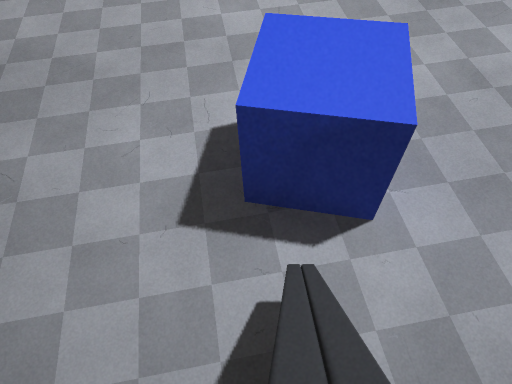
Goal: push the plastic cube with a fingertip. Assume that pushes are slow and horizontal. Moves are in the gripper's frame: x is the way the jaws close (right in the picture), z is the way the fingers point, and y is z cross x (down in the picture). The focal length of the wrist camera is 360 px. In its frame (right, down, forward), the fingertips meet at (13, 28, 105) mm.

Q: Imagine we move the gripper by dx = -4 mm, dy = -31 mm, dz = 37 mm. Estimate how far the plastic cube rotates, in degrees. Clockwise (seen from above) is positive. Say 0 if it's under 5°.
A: 18
